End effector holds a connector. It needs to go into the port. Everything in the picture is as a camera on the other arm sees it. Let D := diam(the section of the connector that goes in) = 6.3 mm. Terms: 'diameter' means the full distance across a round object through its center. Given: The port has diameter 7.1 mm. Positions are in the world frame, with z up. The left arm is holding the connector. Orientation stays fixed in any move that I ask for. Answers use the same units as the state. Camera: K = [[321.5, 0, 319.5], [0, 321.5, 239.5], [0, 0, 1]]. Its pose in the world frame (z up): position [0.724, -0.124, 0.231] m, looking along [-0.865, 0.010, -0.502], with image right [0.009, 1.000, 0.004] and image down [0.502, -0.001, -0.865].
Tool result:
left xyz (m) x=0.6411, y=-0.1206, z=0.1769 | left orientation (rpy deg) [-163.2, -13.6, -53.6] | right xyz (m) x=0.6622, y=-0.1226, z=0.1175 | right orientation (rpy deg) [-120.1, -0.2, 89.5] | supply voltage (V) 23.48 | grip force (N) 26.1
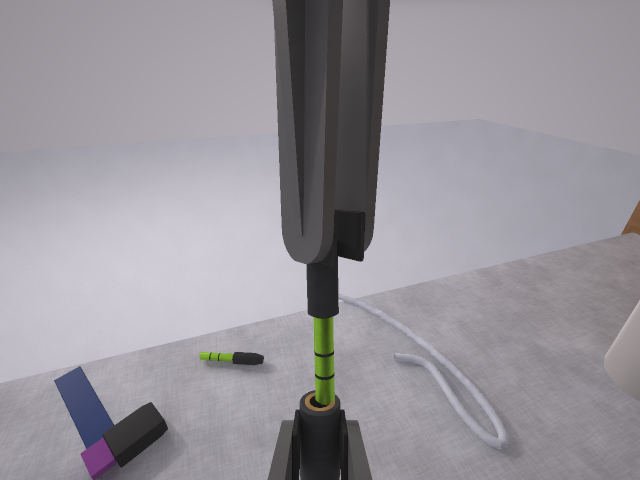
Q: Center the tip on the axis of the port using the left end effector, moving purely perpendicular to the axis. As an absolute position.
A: x=0.6372, y=-0.1223, z=0.1753
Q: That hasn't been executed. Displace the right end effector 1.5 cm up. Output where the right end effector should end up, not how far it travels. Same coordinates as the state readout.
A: x=0.6622, y=-0.1226, z=0.1325
